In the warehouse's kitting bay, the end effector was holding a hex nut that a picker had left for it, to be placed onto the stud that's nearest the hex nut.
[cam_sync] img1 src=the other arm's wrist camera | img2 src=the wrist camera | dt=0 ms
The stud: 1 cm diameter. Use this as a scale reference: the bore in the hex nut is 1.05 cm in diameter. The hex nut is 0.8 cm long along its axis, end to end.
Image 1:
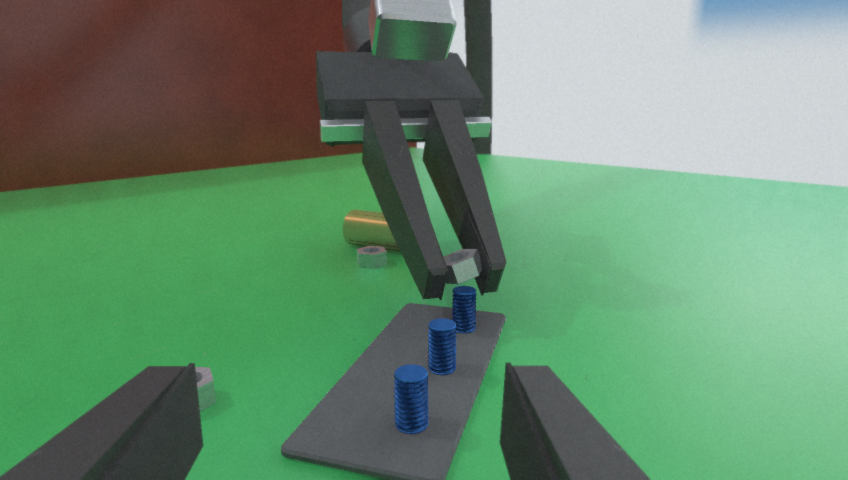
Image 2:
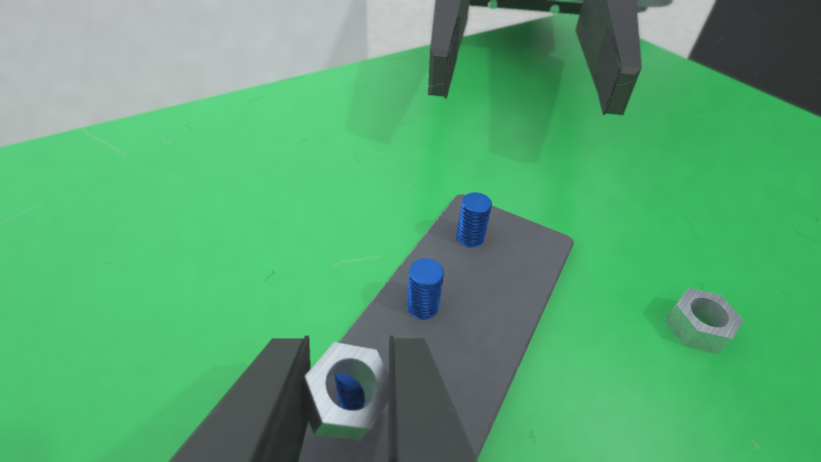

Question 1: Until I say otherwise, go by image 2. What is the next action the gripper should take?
Swing the hex nut's top 17° left and 9° away from the camera, pivoting on its lower end. Move the hex nut 3.8 mm right and 7.9 mm away from the camera. Then slide it straight on.
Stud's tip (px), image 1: (464, 289)
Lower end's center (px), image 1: (463, 275)
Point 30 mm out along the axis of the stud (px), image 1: (465, 217)
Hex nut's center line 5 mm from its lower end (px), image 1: (459, 264)
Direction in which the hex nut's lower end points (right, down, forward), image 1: [0.33, 0.91, 0.24]
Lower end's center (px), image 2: (341, 397)
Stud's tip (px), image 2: (355, 368)
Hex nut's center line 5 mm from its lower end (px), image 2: (347, 389)
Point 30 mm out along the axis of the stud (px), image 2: (348, 287)
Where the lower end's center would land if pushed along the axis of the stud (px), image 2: (341, 403)
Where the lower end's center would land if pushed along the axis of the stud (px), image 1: (463, 282)
